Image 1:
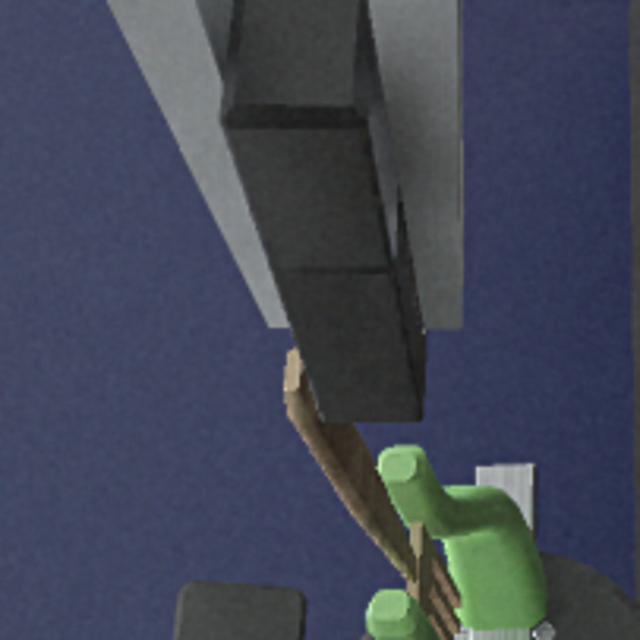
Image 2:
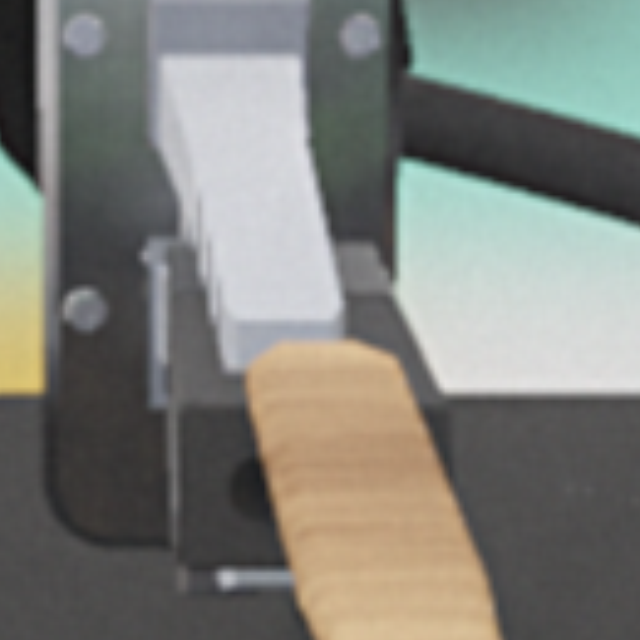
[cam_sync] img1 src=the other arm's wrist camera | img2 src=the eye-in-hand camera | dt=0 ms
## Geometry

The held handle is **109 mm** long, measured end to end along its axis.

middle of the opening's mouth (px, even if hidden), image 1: [376, 351]
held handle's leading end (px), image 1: [293, 369]
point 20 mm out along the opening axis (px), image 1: [392, 418]
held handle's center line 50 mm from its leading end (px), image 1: [384, 522]
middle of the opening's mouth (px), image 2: [314, 488]
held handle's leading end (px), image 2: [316, 355]
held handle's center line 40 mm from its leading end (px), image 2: [404, 626]
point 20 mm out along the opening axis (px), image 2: [337, 577]
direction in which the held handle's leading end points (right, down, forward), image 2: [-0.04, -0.33, 0.94]
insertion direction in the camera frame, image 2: [0.01, -0.20, 0.98]
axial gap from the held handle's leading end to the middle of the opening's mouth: 6.4 mm
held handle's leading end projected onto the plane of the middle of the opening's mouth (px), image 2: [309, 334]
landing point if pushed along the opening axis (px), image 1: [284, 346]
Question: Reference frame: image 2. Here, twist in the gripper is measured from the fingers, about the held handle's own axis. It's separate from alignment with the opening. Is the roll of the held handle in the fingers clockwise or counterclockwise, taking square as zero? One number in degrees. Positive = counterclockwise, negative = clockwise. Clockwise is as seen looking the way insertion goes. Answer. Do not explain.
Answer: 0
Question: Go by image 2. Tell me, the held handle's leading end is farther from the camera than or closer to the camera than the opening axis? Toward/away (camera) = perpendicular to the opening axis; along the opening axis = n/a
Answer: closer
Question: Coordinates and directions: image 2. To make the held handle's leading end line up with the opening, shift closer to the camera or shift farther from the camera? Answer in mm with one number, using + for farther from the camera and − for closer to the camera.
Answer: 11.1
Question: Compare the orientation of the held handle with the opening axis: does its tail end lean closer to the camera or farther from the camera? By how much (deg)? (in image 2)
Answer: farther, 8°
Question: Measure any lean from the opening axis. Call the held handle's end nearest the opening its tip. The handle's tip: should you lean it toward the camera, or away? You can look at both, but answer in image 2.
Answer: away
